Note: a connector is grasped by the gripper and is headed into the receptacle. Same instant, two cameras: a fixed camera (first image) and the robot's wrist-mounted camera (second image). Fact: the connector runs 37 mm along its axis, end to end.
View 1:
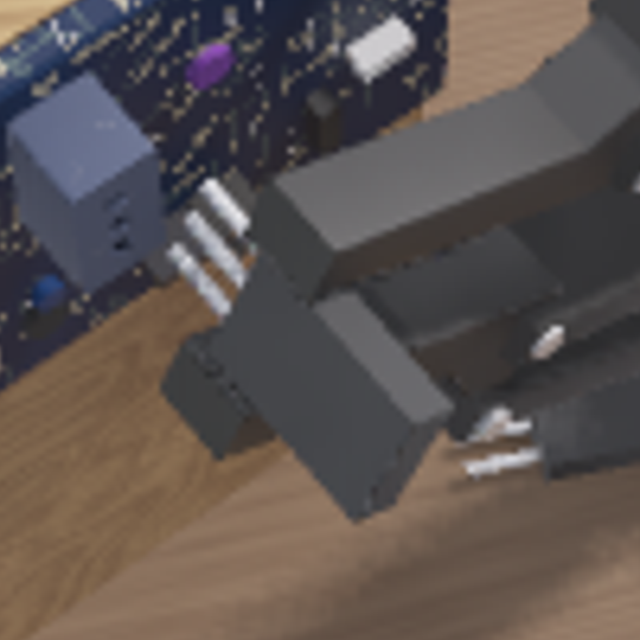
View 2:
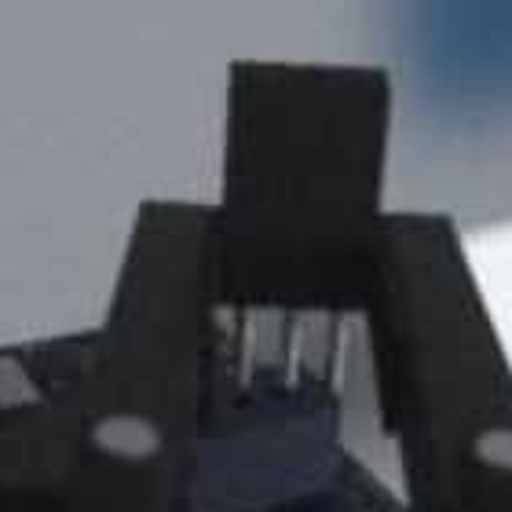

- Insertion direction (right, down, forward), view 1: [-0.61, -0.68, 0.40]
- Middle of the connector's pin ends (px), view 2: (285, 383)
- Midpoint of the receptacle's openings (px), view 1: (119, 224)
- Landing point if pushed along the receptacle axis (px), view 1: (161, 185)

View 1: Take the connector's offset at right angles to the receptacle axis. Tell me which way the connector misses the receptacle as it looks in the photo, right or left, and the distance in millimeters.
Right, 6 millimeters
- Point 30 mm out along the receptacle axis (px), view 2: (255, 164)
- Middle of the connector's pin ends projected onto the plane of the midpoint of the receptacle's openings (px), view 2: (282, 421)

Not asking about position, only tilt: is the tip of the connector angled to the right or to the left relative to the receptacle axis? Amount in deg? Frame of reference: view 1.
0°

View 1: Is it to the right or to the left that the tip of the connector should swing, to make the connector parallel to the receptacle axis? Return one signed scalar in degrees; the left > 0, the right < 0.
0

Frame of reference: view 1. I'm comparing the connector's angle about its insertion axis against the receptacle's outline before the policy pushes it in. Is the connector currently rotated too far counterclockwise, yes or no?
No.

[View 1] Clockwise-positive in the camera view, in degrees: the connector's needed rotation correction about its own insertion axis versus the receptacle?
-29°
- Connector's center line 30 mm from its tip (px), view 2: (304, 136)
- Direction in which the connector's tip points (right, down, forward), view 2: [-0.06, 0.97, 0.24]
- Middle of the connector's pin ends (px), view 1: (190, 218)
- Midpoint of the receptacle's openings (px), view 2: (240, 400)
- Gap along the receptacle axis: 5 mm
